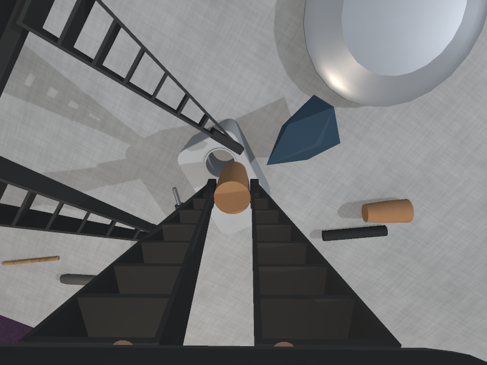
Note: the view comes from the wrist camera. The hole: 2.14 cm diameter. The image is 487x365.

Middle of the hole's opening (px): (220, 163)
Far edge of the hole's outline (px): (217, 177)
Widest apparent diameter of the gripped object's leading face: 24 px
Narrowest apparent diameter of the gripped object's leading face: 22 px
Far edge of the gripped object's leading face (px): (232, 183)
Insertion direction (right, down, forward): [0.02, -0.38, 0.92]
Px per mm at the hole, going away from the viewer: 1.3
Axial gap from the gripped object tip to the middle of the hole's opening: 9 mm
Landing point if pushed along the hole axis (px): (235, 168)
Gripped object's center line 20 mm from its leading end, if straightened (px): (233, 183)
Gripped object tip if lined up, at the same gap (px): (219, 167)
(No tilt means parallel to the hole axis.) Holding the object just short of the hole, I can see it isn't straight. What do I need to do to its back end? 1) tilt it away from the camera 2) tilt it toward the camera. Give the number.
2
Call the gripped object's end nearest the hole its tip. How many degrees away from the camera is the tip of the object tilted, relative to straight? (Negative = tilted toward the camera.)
-2°
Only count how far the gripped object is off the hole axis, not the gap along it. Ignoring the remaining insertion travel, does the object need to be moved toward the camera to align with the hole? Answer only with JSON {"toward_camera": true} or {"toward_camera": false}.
{"toward_camera": true}
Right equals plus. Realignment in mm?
-11 mm
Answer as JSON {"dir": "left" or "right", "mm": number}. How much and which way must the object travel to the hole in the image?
{"dir": "left", "mm": 11}
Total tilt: 2 degrees
